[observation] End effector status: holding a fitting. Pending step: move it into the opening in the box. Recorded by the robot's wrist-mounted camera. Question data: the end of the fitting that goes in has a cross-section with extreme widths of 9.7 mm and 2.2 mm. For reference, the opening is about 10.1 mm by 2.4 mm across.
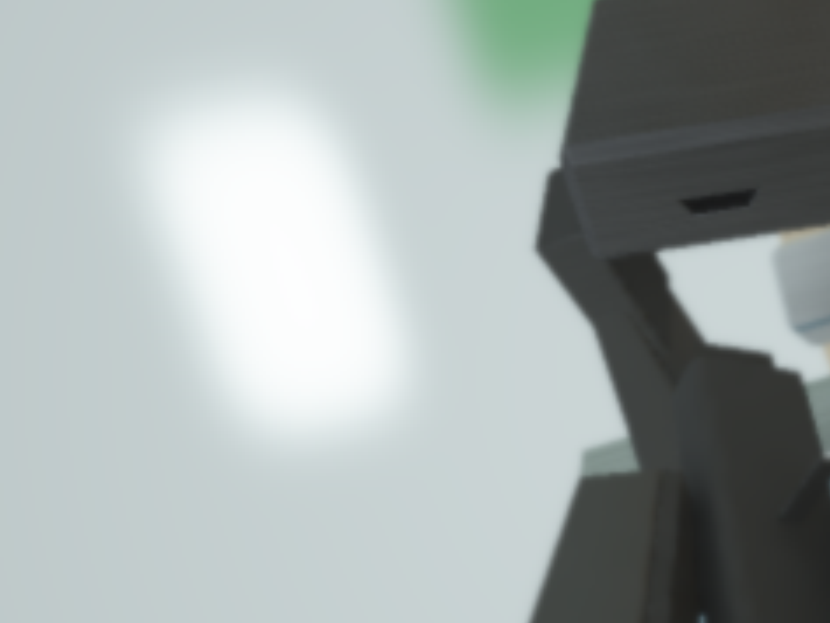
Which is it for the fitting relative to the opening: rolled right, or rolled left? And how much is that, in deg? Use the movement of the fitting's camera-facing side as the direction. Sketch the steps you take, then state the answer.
Across its tip, its midline runs from [692, 346] to [765, 358]
Matched to the opening, that would run from [691, 360] to [768, 343]
So it's rolled about 31° right
Final answer: right, 31°
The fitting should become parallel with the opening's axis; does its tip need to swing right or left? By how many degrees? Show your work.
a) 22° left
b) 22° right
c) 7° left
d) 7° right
Tip at [729, 352]
30 mm back along its center line: [779, 589]
If it were straight, that would be at [740, 577]
The difference has a component of 38.5 px right
At about 11.12 px/mm, that's 38.5 / 11.12 = 3.5 mm
Its back end leans asin(3.5 / 30) = 7° that way, so its tip points left
Final answer: d
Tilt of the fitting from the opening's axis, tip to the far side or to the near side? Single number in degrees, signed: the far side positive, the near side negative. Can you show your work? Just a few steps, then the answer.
If it were straight, the fitting would be seen about 42° from end-on
It's seen about 48° from end-on
Its back end leans 48 - 42 = 6° to the far side, so its tip points to the near side
Final answer: -6
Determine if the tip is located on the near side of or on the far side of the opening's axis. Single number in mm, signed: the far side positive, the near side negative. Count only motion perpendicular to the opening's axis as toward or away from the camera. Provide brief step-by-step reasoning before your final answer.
Tip at [729, 352], opening at [720, 203]
Gap along the axis ≈ 24.2 mm
Pushed straight in, it lands at [724, 231]
Its miss has a component of 27.3 px to the far side
Scale that way ≈ 6.46 px/mm
Offset = 27.3 / 6.46 = 4.2 mm
Final answer: 4.2
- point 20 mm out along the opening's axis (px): [724, 299]
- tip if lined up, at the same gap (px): [725, 323]
